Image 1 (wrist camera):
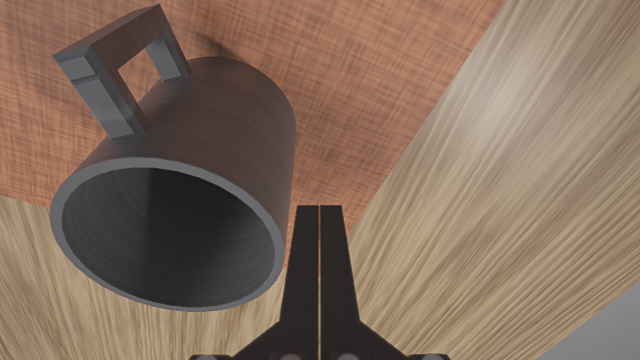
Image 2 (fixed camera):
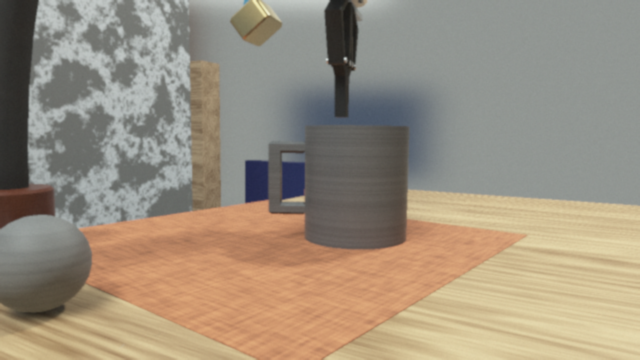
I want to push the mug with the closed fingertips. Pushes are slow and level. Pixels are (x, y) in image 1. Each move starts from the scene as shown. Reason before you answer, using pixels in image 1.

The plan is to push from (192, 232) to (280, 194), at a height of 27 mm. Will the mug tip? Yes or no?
Center of mass: (202, 157)
The push is 27 mm up, and the edge of the base is 35 mm past the center of mass.
Tipping takes table friction over about 1.3, and most tables have less.
Answer: No

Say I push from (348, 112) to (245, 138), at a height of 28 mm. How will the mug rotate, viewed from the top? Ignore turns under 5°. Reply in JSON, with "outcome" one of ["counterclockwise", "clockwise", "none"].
Center of mass: (202, 157)
Looking along the push, its line passes 1 mm left of the center of mass.
That leaves almost no lever to turn it.
Answer: {"outcome": "none"}
